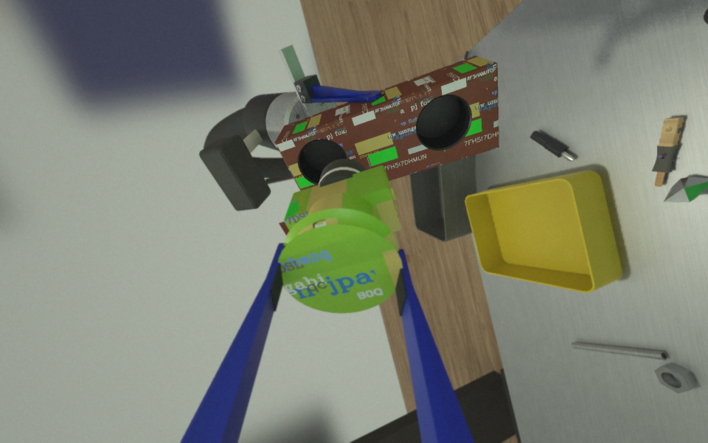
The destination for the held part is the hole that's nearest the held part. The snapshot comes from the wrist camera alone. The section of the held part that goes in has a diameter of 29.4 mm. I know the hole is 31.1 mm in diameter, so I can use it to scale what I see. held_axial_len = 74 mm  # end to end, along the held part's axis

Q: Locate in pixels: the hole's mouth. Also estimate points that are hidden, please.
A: [323, 163]
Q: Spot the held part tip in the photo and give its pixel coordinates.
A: [345, 181]
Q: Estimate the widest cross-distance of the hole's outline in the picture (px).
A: 48 px
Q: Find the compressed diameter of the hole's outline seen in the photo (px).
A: 44 px
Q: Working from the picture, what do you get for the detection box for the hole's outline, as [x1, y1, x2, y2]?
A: [299, 140, 347, 184]
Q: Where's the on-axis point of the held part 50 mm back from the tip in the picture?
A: [342, 234]
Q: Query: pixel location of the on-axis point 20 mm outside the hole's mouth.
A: [320, 178]
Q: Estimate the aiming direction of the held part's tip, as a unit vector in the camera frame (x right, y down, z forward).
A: [0.00, -0.58, 0.81]
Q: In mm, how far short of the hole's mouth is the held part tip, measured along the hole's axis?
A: 22.7 mm
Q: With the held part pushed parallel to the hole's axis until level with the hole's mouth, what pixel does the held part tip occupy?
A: [345, 164]
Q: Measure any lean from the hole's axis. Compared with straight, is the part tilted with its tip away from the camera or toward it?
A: It's tilted with its tip away from the camera.
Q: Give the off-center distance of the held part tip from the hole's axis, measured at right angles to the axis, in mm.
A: 14.4 mm
